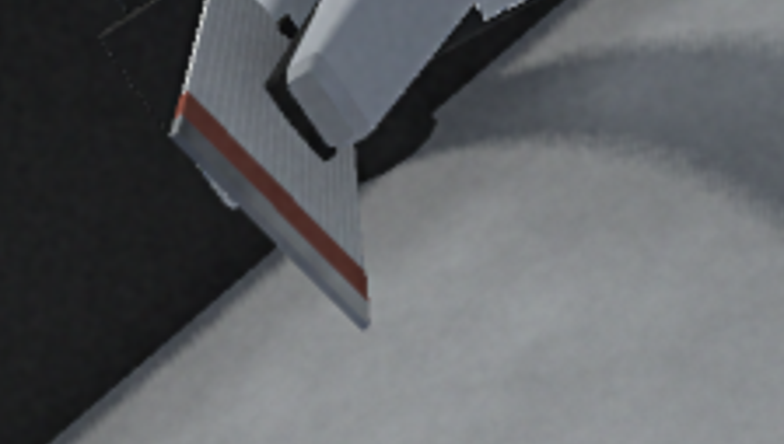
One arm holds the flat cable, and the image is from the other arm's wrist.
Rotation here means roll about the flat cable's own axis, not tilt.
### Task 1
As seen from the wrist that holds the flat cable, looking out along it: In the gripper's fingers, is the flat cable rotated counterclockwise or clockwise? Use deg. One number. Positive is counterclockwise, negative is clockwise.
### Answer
-7
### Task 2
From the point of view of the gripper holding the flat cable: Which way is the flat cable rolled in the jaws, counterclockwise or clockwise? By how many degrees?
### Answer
7° clockwise
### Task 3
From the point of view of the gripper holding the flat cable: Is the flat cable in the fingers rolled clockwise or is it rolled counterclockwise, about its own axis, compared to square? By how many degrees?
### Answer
7° clockwise
